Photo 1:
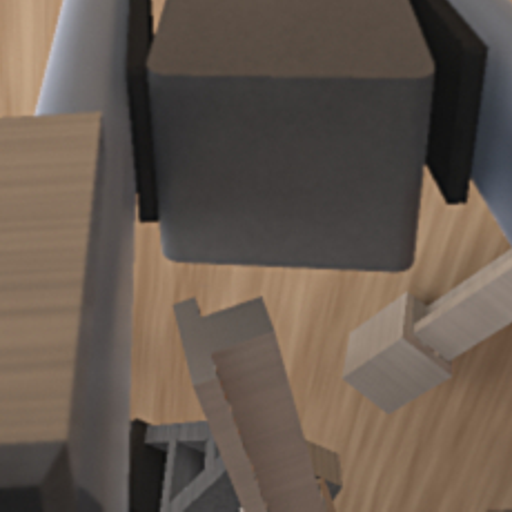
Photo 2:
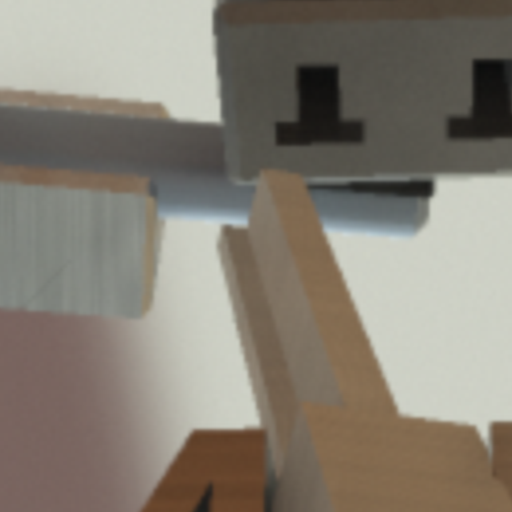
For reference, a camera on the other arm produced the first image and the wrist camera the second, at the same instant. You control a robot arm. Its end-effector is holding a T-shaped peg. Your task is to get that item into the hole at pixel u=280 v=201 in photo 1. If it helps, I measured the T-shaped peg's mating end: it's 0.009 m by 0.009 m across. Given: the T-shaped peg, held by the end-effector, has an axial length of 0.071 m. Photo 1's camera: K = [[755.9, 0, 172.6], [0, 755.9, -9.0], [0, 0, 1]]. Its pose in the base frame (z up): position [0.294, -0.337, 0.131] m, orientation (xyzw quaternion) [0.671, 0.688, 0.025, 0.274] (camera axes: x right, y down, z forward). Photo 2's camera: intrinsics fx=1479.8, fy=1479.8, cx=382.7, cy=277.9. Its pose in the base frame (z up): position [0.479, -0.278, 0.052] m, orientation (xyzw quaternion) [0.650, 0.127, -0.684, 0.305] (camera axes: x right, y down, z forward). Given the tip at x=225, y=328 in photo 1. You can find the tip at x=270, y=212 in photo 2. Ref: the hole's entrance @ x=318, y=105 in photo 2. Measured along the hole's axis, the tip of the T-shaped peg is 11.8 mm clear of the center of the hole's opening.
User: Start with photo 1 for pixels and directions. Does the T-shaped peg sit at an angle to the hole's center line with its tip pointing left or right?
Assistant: Left
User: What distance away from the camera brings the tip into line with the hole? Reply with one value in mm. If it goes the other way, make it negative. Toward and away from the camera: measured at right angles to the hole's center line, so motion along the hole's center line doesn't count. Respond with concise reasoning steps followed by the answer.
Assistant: Photo 1: tip at x=225, y=328, hole at x=280, y=201
Photo 2: tip at x=270, y=212, hole at x=318, y=105
Let g be the gap along the axis, d the offset away from photo 1's camera, and s the offset to the right in photo 1
s ≈ -5.5 mm
In photo 1 it looks 12.3 mm out along the axis: 0.77 g - 0.64 d - 0.03 s = 12.3
In photo 2 it looks -4.7 mm across the axis (right is positive): 1.0 d - 0.02 s = -4.7
Solving: g = 11.8 mm, d = -4.8 mm
=> 4.8
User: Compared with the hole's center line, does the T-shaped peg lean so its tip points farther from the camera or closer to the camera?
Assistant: Closer
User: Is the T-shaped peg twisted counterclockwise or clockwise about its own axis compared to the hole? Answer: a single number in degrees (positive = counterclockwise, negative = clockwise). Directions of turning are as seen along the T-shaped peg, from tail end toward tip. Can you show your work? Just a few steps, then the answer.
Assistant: Across its tip, its midline runs from x=182, y=343 to x=268, y=313
Matched to the hole, that would run from x=181, y=330 to x=270, y=325
So it's rolled about 18° clockwise
=> -18
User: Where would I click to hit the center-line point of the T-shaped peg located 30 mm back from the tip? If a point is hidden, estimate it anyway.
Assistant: x=273, y=471
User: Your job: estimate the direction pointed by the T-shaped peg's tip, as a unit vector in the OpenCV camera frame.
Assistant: [-0.23, -0.81, -0.53]
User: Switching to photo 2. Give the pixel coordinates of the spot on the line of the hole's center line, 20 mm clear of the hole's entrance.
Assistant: x=318, y=210
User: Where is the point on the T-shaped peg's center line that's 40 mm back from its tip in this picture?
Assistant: x=341, y=419
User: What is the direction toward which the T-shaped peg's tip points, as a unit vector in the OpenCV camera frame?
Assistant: [-0.20, -0.43, 0.88]
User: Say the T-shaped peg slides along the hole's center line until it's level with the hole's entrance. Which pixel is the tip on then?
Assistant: x=273, y=151
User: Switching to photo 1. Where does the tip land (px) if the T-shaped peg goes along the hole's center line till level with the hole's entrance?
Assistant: x=222, y=235
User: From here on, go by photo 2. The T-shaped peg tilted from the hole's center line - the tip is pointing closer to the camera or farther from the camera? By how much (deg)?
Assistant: Farther, 10 degrees
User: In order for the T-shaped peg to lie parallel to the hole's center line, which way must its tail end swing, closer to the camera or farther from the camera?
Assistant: Farther
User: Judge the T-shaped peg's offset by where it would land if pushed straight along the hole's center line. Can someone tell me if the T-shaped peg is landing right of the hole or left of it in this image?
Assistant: It's landing left of it.
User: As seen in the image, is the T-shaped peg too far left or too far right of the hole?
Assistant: Too far left
